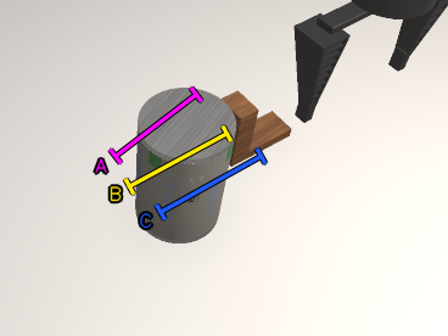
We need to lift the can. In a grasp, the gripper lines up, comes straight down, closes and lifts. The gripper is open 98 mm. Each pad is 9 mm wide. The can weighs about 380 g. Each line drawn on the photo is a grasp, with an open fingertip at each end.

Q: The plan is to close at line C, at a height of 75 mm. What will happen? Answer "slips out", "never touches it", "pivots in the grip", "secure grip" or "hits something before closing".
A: slips out
